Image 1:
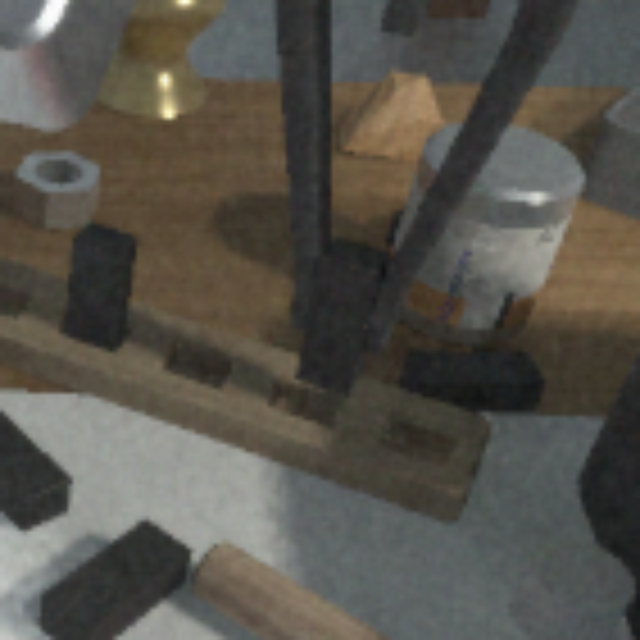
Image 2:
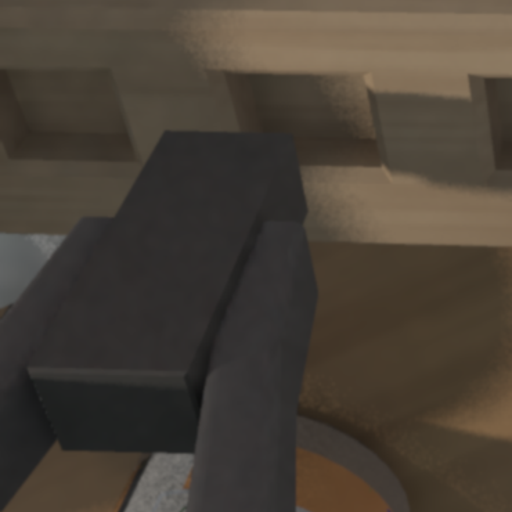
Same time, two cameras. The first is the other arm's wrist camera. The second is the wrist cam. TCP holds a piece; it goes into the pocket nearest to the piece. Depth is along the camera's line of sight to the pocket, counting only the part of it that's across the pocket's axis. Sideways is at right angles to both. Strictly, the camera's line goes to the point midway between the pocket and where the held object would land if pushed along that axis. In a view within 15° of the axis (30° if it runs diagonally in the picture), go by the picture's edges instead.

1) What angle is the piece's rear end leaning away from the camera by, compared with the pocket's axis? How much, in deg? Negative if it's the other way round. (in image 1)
0
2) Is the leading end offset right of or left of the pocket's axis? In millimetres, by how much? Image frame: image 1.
Right, 3.8 mm
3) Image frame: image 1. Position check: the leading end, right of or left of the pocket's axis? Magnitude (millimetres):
Right, 3.8 mm
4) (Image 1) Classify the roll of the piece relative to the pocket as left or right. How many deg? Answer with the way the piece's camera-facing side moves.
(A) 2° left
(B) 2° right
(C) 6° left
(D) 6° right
A
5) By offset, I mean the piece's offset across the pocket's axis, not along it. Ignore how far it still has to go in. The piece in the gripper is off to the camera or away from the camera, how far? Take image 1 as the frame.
To the camera, 1.8 mm.
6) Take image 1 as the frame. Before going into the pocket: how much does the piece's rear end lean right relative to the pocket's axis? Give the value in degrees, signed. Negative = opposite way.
-2
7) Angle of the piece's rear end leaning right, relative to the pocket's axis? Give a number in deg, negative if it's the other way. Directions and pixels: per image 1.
-2
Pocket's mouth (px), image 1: [306, 399]
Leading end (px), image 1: [328, 377]
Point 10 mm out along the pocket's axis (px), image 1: [314, 369]
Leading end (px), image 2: [239, 169]
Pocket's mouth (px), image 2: [301, 128]
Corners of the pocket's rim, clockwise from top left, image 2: [219, 79], [360, 82], [378, 174], [245, 171]
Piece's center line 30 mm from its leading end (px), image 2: [144, 367]
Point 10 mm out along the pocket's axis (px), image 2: [275, 180]
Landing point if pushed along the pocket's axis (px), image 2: [266, 119]
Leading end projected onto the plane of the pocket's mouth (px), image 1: [319, 407]
